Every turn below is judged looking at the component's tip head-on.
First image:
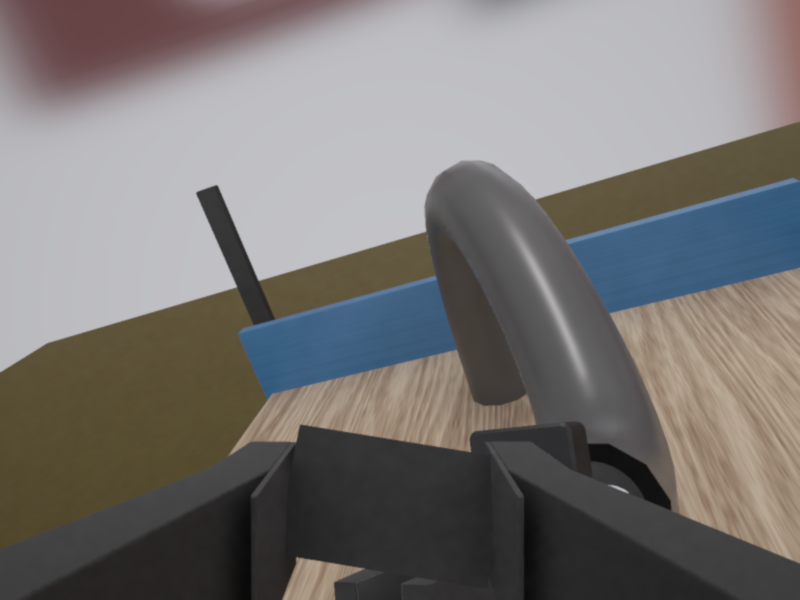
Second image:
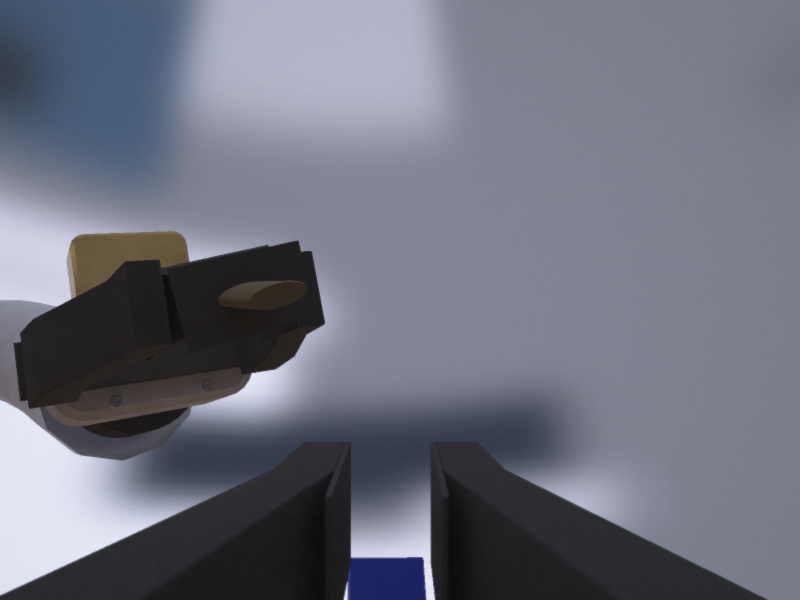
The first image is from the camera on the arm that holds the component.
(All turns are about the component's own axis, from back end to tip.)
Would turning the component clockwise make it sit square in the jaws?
yes
